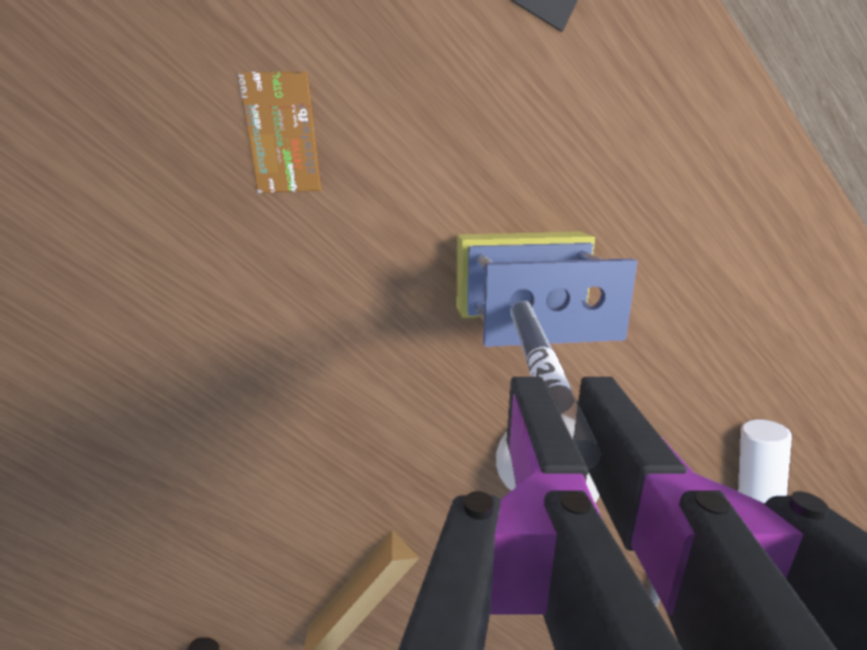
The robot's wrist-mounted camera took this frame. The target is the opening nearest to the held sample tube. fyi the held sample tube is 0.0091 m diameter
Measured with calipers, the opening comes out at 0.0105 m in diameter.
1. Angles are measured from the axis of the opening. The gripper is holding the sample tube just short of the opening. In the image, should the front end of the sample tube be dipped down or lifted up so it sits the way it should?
down
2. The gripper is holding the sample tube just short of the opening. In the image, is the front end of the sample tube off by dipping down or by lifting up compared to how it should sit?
up
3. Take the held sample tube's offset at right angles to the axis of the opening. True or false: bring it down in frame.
False
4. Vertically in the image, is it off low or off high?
Low
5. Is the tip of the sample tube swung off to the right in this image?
Yes.
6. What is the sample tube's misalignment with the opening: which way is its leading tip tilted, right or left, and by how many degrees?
Right, 8 degrees
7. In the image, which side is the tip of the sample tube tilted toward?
Right
